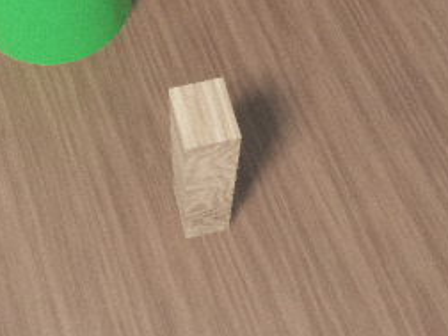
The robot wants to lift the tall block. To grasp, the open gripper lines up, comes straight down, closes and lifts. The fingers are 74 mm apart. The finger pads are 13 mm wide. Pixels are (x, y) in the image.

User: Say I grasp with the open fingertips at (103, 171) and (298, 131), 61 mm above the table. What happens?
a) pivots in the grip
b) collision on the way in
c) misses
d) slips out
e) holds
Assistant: e
